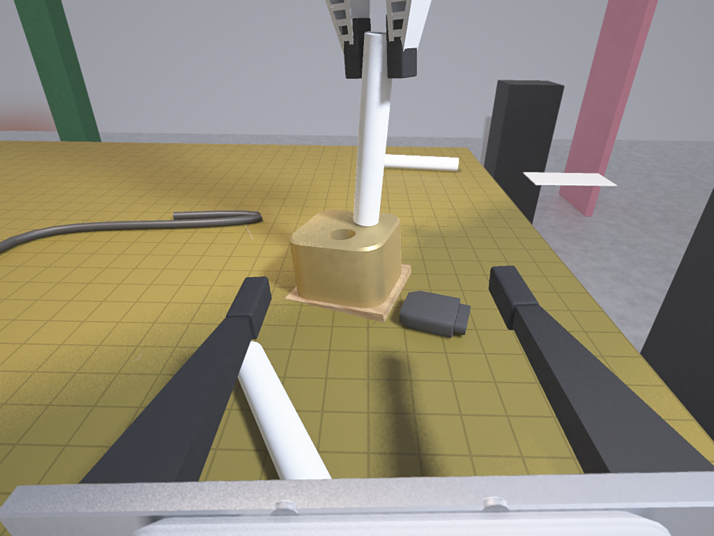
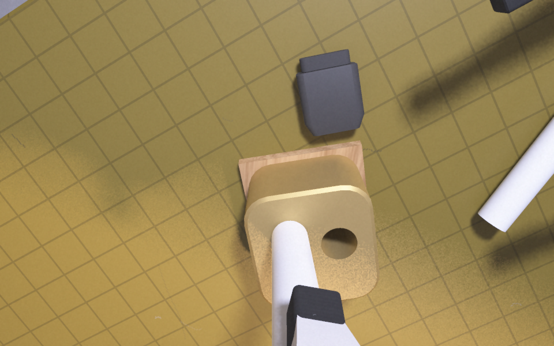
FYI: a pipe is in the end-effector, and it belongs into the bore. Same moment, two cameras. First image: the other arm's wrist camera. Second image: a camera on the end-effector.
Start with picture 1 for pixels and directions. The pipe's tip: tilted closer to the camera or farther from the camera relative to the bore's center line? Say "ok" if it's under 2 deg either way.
farther
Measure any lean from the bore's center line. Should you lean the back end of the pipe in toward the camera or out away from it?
away
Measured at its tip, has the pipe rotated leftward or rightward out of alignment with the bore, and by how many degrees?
Leftward, 7°
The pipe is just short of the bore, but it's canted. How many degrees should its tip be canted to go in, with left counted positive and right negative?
-7°
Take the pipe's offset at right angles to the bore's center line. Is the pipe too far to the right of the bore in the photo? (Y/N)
Y
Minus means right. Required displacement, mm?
14.2 mm
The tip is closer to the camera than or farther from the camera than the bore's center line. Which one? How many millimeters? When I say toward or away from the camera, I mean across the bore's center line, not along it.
farther, 15.4 mm
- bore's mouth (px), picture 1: [342, 234]
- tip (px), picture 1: [365, 220]
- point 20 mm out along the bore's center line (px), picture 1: [338, 199]
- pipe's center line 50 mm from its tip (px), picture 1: [372, 134]
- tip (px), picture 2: [289, 237]
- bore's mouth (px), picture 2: [339, 243]
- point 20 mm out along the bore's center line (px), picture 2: [345, 271]
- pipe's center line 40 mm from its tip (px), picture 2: [294, 282]
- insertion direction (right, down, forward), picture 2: [0.01, -0.38, 0.92]
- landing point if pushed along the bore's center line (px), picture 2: [289, 236]
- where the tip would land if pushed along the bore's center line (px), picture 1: [365, 222]
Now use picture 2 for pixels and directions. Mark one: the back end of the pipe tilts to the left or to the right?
right
